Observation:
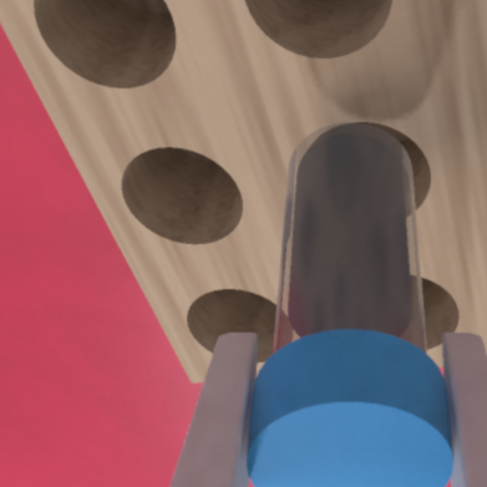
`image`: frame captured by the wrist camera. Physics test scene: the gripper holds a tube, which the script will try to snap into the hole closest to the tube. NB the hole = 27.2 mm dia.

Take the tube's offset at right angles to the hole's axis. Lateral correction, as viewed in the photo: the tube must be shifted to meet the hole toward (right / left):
Right

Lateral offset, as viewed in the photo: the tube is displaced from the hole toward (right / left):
Left

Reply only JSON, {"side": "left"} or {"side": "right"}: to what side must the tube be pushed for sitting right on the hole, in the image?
{"side": "right"}

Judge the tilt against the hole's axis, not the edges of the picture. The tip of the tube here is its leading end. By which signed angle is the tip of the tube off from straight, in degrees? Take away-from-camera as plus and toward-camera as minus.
+2°

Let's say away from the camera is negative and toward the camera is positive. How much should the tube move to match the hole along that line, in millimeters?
-9.5 mm

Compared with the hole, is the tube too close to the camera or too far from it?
Too close

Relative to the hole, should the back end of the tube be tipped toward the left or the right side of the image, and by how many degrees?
Toward the left side, 6 degrees

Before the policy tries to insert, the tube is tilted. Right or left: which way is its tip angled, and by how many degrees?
Left, 6 degrees
